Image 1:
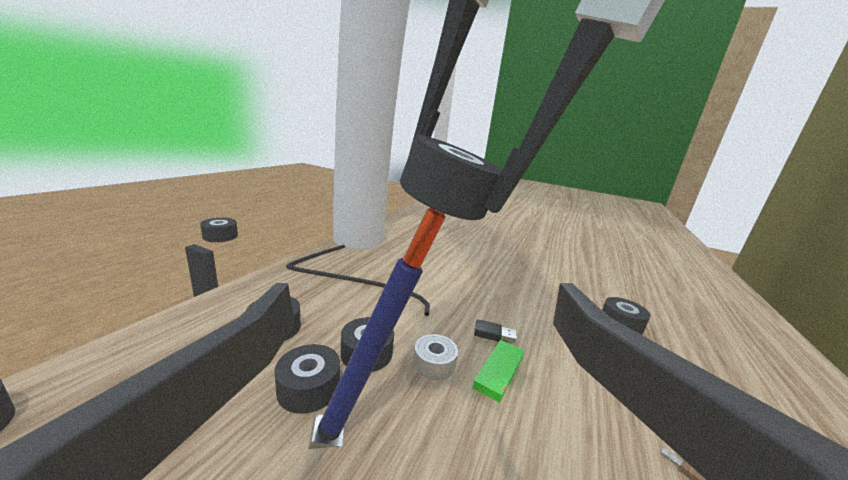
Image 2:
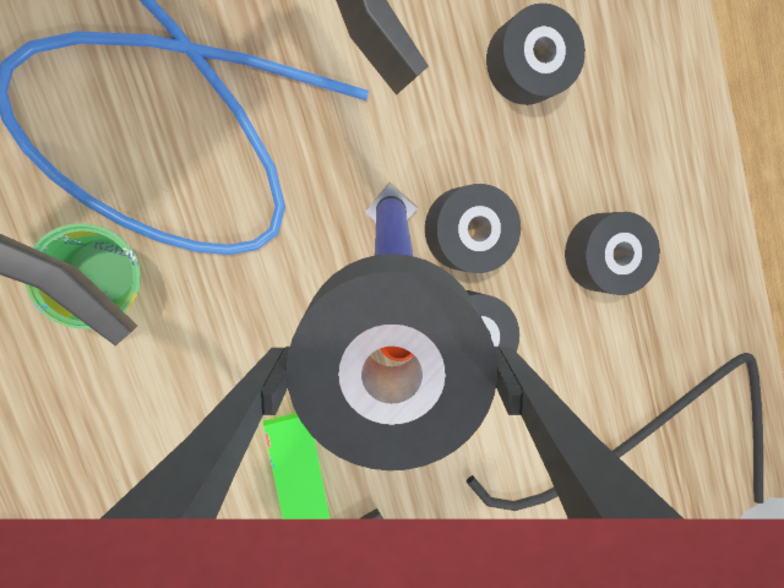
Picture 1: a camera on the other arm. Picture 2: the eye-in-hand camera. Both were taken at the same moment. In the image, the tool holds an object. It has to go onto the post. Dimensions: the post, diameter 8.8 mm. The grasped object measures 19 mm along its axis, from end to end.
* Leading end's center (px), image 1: (442, 198)
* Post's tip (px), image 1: (437, 210)
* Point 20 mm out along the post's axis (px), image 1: (459, 165)
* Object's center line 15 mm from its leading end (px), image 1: (457, 163)
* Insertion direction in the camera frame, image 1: [-0.43, 0.86, 0.29]
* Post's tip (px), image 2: (399, 346)
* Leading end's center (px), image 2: (391, 341)
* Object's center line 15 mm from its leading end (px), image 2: (391, 367)
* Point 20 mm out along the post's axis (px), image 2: (402, 393)
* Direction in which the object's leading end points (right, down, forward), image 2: [0.00, -0.23, 0.97]
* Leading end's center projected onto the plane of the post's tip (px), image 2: (391, 330)
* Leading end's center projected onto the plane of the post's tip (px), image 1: (436, 211)
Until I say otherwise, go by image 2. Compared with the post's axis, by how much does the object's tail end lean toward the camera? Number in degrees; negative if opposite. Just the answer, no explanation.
7
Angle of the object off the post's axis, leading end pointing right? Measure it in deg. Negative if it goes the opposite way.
1
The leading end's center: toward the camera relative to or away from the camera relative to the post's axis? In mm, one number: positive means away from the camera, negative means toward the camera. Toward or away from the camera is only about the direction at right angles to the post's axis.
-4
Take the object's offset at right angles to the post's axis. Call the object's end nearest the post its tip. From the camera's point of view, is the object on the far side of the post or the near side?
The near side
